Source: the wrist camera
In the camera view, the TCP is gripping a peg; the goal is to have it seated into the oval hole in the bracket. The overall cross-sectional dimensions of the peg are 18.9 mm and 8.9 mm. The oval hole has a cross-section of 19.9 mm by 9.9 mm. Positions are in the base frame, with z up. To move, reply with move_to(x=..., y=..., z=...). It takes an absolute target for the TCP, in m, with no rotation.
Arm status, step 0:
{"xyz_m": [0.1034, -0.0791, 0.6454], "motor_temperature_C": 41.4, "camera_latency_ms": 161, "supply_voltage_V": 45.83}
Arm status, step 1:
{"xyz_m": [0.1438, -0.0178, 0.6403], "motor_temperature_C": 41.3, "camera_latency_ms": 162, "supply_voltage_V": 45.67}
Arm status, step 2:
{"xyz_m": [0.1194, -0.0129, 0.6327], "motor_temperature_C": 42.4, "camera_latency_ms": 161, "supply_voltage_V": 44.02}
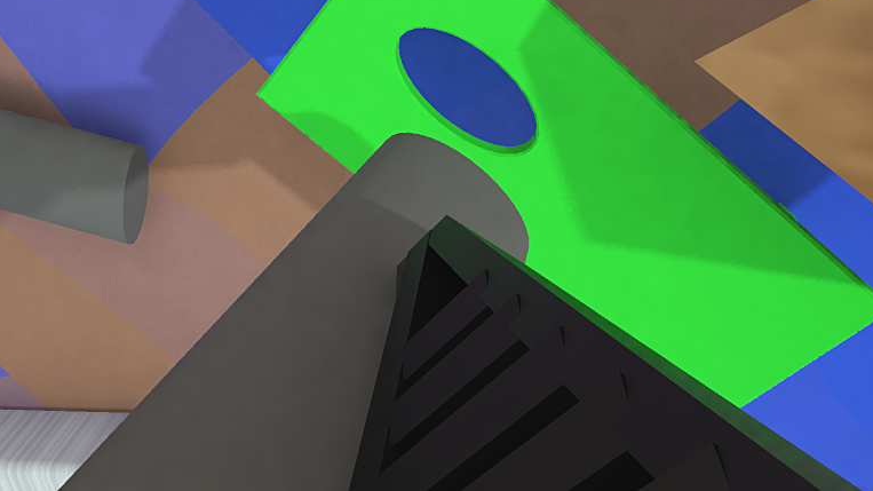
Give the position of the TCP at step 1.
[0.1438, -0.0178, 0.6403]
